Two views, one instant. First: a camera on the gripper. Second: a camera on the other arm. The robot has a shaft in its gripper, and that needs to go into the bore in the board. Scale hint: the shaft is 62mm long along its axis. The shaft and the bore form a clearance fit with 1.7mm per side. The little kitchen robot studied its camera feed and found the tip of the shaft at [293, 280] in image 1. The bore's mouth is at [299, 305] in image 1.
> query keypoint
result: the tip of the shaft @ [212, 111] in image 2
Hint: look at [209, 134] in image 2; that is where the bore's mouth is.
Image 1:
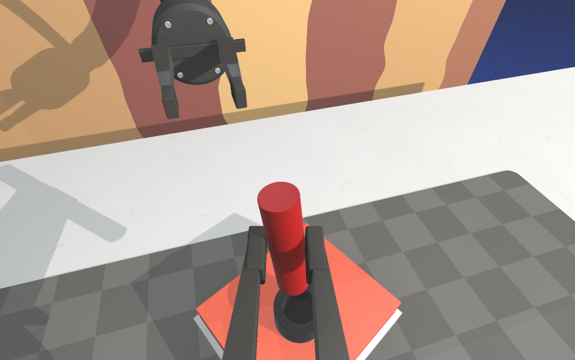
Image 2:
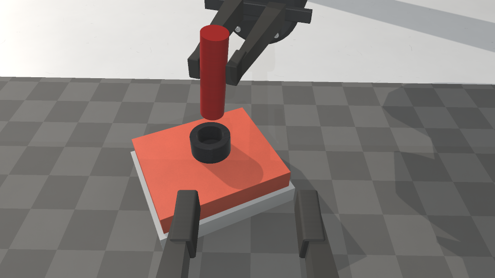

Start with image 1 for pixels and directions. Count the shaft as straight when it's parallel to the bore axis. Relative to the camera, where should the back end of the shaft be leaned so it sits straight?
Toward the camera
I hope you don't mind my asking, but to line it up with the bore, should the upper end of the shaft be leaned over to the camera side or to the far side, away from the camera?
Camera side
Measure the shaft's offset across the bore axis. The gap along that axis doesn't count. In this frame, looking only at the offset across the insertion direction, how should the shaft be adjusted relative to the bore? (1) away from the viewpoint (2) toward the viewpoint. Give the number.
2
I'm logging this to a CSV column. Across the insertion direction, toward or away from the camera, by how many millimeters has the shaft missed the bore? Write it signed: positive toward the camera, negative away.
-2.2
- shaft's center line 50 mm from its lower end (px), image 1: [282, 217]
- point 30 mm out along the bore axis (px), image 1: [301, 281]
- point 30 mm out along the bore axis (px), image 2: [207, 103]
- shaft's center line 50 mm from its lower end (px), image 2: [214, 50]
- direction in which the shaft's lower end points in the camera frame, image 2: [-0.10, 0.66, 0.75]
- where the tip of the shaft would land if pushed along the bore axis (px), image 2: [214, 138]
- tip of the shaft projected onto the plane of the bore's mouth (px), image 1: [292, 301]
